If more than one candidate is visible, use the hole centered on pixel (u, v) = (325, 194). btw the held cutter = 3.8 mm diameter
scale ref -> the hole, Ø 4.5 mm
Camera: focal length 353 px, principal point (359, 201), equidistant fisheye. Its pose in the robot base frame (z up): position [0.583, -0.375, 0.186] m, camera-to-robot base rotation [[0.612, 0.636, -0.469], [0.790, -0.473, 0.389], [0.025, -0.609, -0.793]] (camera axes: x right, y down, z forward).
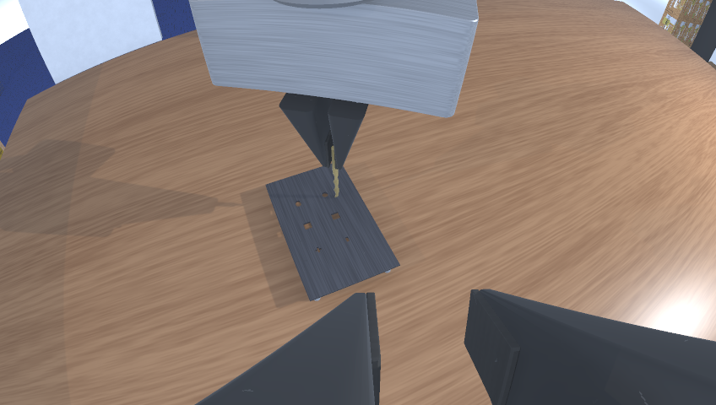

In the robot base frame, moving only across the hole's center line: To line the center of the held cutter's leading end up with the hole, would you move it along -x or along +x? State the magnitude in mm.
-x, 7.1 mm
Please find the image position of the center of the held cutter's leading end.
(336, 195)
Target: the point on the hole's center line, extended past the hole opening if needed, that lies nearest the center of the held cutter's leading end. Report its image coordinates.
(324, 193)
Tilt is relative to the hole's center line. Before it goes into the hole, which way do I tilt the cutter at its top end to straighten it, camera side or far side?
Far side
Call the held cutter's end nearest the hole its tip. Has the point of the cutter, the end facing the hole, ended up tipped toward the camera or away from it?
Away from it
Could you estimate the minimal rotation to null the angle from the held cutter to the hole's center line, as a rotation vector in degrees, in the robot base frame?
[-2, -2, 0]
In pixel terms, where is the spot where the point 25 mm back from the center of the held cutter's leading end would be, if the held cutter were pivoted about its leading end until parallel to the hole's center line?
(335, 172)
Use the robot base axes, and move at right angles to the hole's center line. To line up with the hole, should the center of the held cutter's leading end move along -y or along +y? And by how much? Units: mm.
-y, 5.5 mm
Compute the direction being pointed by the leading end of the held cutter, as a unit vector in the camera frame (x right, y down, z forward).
[-0.02, 0.57, 0.82]
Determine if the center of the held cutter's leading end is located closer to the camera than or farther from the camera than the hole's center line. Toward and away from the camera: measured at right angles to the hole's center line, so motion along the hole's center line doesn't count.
Closer
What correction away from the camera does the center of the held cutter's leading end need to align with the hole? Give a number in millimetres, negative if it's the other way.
3.1
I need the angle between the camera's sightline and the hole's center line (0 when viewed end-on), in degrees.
38.8°
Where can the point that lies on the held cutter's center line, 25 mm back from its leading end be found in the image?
(335, 173)
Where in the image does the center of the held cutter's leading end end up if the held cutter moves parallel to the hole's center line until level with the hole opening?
(336, 197)
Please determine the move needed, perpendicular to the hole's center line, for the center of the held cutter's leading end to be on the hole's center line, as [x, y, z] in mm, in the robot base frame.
[-7.1, -5.5, 0.0]
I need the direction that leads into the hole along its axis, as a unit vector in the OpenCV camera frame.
[-0.03, 0.61, 0.79]
